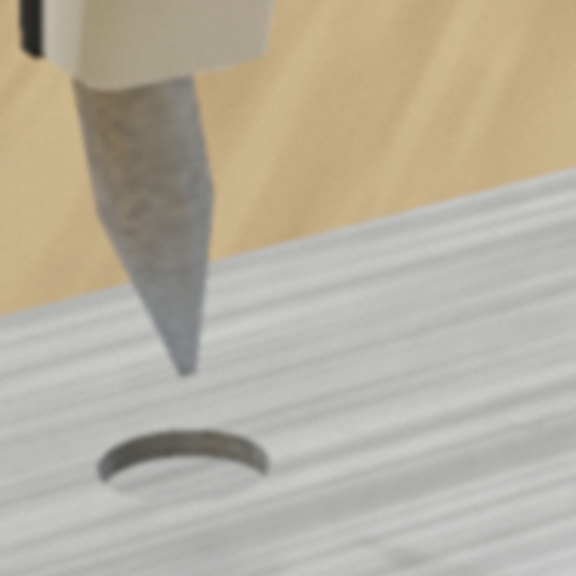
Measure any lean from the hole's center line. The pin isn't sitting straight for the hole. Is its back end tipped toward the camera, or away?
Away

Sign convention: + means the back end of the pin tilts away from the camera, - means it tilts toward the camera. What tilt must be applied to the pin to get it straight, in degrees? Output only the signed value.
-6.5

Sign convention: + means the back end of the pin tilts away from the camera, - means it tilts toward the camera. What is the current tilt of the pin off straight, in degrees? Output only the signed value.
+6.5

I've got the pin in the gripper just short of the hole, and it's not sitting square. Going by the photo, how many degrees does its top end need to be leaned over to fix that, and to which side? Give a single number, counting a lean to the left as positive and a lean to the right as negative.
-7.3°

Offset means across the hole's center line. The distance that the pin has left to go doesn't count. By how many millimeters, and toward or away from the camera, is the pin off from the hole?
1 mm toward the camera.

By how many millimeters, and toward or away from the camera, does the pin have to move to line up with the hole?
1 mm away from the camera.

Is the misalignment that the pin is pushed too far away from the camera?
No
